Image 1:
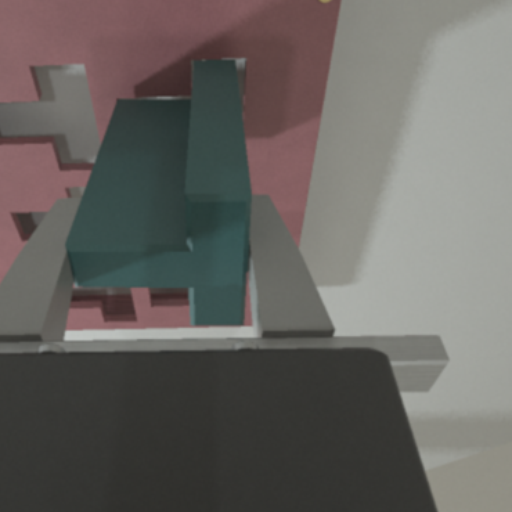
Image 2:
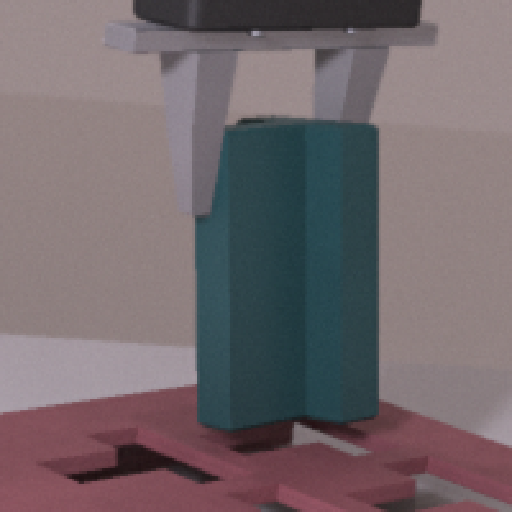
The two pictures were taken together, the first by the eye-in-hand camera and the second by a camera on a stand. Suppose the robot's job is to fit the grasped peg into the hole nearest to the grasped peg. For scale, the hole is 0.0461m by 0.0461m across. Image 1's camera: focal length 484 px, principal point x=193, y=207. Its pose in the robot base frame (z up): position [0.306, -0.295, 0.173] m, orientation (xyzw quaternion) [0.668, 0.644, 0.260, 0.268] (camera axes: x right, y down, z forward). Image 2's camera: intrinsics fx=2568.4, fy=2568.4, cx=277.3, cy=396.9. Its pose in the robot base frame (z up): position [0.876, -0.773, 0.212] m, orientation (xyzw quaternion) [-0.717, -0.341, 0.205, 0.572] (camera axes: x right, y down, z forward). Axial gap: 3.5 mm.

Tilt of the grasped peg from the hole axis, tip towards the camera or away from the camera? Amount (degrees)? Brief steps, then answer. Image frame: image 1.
If it were straight, the grasped peg would be seen about 33° from end-on
It's seen about 26° from end-on
Its back end leans 33 - 26 = 7° towards the camera, so its tip points away from the camera
Answer: 7 degrees away

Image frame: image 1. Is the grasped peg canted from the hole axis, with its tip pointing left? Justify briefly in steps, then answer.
Tip at x=176, y=115
50 mm back along its center line: x=166, y=195
If it were straight, that would be at x=172, y=212
The difference has a component of 6.1 px left
At about 3.57 px/mm, that's 6.1 / 3.57 = 1.7 mm
Its back end leans asin(1.7 / 50) = 2° that way, so its tip points right
Answer: No

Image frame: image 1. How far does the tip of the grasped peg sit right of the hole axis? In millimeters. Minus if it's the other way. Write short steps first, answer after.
Tip at x=176, y=115, hole at x=181, y=118
Gap along the axis ≈ 3.5 mm
Pushed straight in, it lands at x=176, y=109
Its miss has a component of 5.3 px left
Scale that way ≈ 2.73 px/mm
Offset = 5.3 / 2.73 = 1.9 mm
Answer: -1.9

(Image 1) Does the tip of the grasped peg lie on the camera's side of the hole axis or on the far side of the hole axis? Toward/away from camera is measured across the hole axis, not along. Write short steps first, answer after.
Image 1: tip at x=176, y=115, hole at x=181, y=118
Image 2: tip at x=270, y=419, hole at x=283, y=434
Let g be the gap along the axis, d the offset away from image 1's camera, and s the offset to the right in image 1
s ≈ -2.0 mm
In image 1 it looks -1.2 mm out along the axis: 0.55 g + 0.83 d + 0.01 s = -1.2
In image 2 it looks 3.8 mm out along the axis: 0.96 g - 0.21 d + 0.18 s = 3.8
Solving: g = 3.5 mm, d = -3.7 mm
Answer: Camera's side

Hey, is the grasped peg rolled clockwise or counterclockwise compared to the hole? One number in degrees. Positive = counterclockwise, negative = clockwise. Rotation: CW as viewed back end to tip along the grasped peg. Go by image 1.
-1
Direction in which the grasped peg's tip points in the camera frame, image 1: [0.03, -0.60, 0.80]
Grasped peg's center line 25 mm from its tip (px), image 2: x=270, y=327
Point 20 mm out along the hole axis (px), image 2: x=291, y=363
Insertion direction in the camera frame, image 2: [-0.10, 0.96, 0.26]
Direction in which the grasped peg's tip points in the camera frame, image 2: [0.01, 0.98, 0.19]
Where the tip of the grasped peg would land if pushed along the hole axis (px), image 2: x=269, y=431

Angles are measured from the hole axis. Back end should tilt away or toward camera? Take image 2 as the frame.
toward

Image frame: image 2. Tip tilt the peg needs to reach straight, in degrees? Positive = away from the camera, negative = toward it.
+4°

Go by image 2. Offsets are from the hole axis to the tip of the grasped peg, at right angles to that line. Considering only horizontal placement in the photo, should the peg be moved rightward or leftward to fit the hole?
It should be moved rightward.
